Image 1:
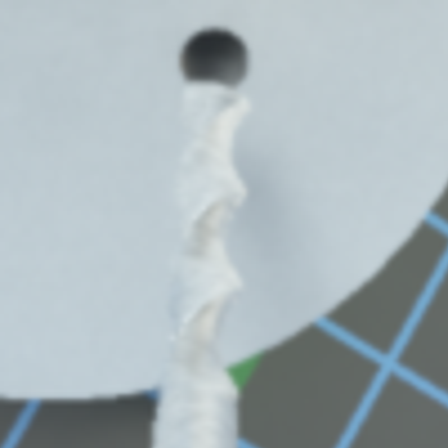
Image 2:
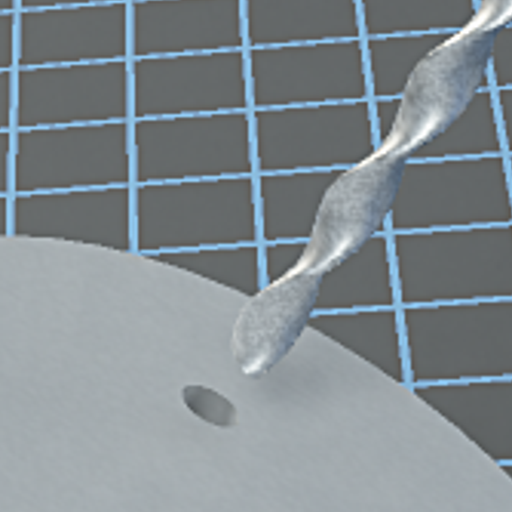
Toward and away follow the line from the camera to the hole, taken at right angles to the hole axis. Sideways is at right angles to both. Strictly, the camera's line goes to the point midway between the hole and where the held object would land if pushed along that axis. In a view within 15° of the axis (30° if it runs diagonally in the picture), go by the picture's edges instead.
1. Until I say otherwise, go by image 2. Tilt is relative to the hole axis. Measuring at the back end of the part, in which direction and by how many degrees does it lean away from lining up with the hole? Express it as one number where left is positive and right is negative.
-5°
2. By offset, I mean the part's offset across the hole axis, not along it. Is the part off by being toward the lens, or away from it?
Away from the lens, 1 mm.
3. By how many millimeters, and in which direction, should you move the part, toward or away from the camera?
1 mm toward the camera
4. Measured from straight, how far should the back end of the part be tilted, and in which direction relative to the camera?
2°, toward the camera
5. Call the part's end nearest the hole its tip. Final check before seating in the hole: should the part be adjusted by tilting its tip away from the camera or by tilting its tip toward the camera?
It should be adjusted by tilting its tip 2° away from the camera.
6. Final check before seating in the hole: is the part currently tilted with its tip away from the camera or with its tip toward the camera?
It is tilted with its tip 2° toward the camera.
